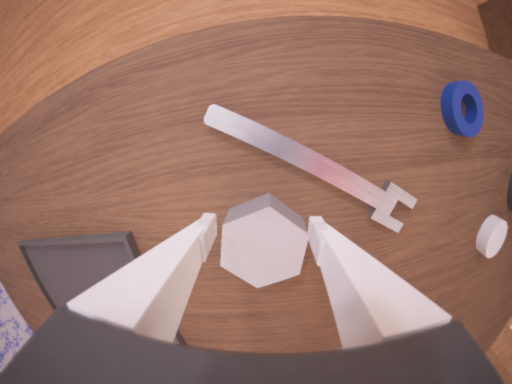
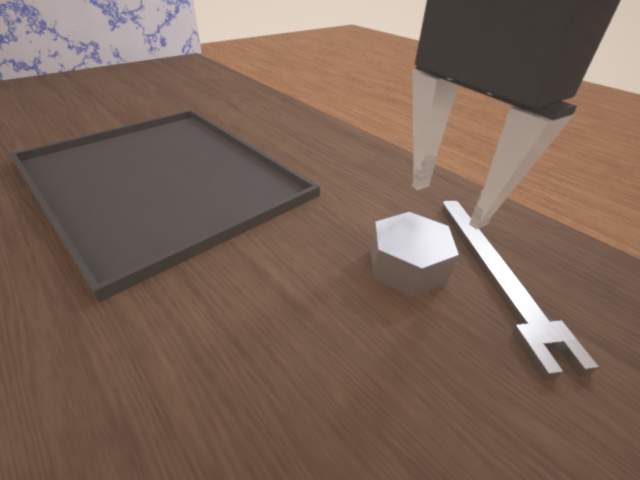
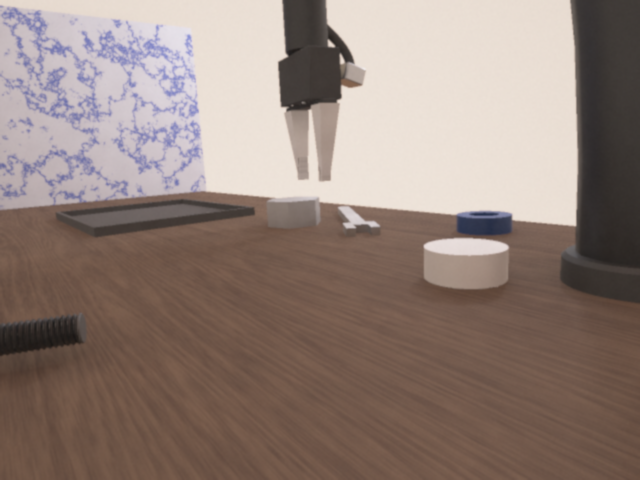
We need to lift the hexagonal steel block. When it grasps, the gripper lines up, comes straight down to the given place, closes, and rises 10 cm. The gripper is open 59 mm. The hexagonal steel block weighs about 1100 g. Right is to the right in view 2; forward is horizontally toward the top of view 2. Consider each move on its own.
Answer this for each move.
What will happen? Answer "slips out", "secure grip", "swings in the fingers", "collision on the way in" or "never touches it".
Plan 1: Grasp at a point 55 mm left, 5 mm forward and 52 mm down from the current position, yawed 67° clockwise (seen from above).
slips out
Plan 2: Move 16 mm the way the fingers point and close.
never touches it
